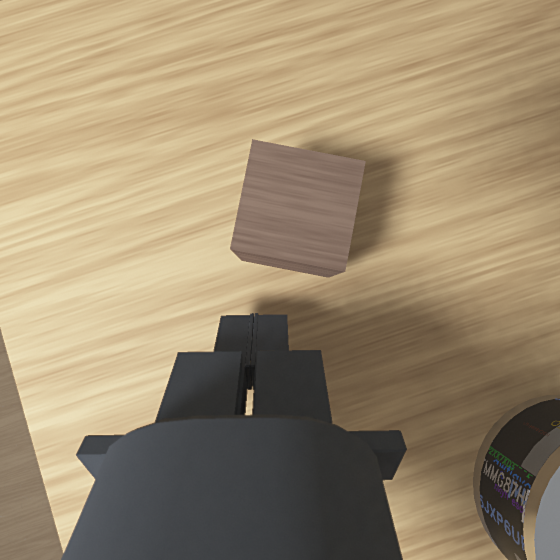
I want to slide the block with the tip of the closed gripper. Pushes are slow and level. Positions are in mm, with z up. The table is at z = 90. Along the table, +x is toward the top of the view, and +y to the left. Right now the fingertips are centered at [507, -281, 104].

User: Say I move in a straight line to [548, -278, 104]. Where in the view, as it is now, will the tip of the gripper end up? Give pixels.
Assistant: [247, 231]

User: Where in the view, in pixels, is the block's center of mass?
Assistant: [295, 217]

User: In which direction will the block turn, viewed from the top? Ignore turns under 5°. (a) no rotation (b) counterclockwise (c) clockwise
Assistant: c
